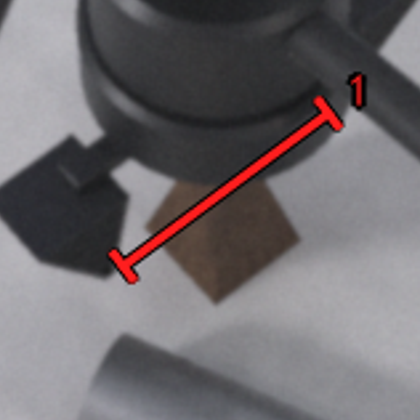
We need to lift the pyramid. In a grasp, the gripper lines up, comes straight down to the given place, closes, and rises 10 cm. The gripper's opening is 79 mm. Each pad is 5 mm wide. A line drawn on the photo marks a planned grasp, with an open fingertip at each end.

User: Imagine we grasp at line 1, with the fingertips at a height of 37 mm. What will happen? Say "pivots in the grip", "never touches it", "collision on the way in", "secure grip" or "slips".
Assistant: secure grip
